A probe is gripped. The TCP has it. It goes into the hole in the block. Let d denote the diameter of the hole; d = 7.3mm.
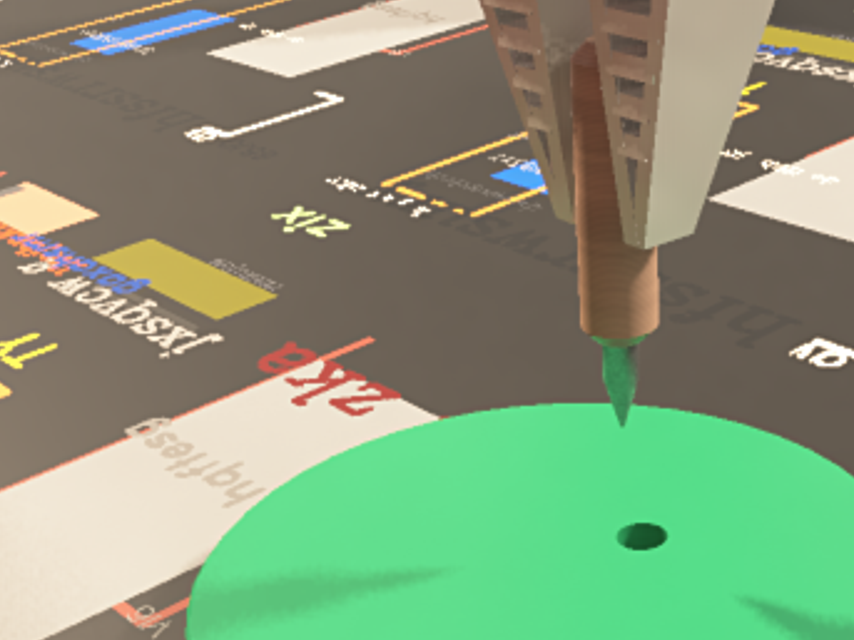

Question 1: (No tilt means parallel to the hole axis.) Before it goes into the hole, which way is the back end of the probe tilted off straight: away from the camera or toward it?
The back end is tilted 2° away from the camera.
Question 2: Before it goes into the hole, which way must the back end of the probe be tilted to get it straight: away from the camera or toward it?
The back end must be tilted 2° toward the camera.
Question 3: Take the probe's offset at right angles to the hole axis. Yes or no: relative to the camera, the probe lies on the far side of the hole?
No
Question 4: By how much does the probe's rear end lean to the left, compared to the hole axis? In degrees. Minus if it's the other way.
-1
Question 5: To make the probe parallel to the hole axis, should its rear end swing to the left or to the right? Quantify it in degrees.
Left, 1°
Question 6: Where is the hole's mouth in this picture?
(641, 536)
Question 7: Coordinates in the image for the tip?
(622, 425)
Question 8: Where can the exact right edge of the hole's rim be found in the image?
(668, 535)
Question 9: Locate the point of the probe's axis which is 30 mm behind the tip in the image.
(616, 205)
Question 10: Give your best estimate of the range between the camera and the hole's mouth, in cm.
22.6 cm
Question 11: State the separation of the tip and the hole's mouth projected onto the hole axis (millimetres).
18.2 mm
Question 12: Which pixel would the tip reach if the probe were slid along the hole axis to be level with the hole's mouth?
(626, 542)
